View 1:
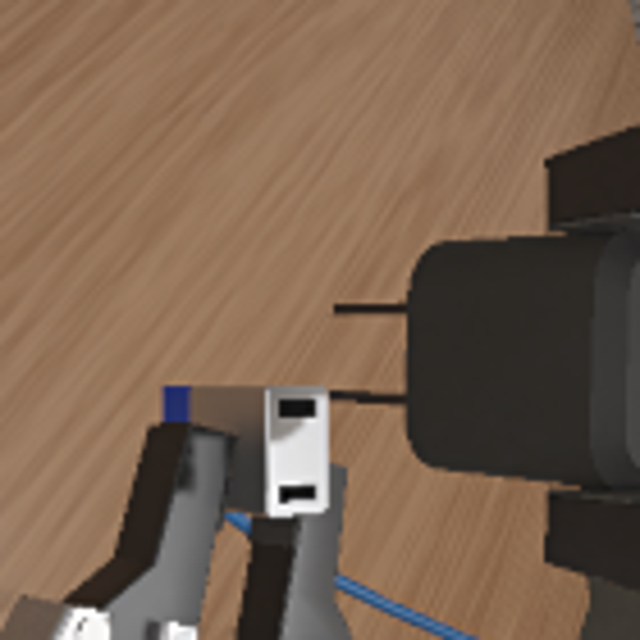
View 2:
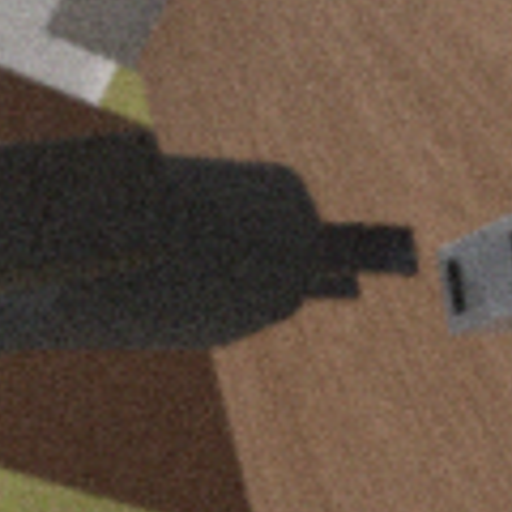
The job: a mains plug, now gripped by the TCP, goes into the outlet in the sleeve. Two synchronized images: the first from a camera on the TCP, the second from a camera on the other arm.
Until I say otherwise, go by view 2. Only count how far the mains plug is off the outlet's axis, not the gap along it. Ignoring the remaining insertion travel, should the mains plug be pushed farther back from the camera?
No.
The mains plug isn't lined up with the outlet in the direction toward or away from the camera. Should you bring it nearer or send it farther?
Nearer
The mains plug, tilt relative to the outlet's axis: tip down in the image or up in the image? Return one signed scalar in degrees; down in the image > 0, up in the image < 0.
1
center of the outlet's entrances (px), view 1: (298, 450)
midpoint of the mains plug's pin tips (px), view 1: (345, 353)
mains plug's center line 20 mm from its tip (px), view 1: (445, 355)
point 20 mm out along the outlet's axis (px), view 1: (394, 456)
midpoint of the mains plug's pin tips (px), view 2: (385, 264)
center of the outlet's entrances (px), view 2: (488, 272)
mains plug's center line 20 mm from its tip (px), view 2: (256, 260)
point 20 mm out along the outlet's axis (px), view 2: (355, 270)
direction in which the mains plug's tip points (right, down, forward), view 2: [0.87, 0.01, 0.49]
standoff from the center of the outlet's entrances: 5 mm
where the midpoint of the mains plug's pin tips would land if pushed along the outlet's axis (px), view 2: (412, 265)
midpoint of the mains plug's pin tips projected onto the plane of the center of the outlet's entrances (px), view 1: (324, 353)
